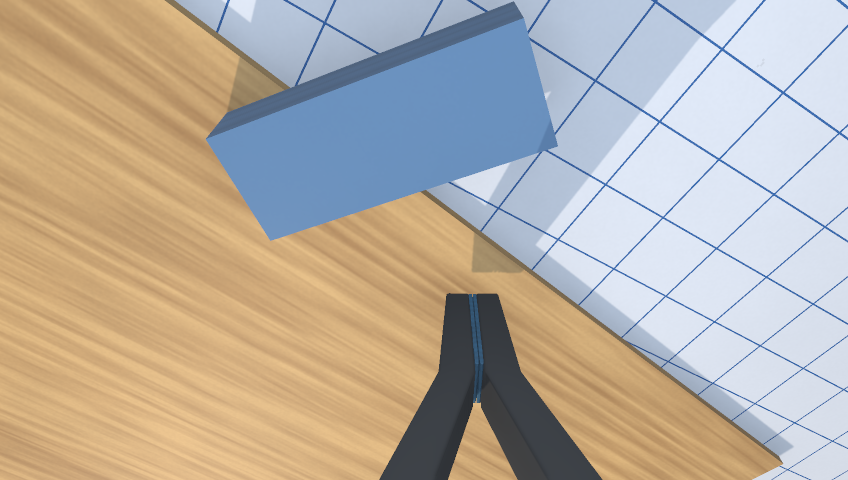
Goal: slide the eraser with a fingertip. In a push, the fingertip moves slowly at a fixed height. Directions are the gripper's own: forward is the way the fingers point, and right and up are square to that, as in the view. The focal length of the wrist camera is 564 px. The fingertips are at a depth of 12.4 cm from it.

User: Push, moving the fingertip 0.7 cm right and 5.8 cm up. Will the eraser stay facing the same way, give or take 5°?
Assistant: No.

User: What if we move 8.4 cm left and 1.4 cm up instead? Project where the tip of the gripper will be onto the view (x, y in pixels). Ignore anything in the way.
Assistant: (67, 260)

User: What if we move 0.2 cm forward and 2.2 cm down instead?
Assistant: (466, 375)
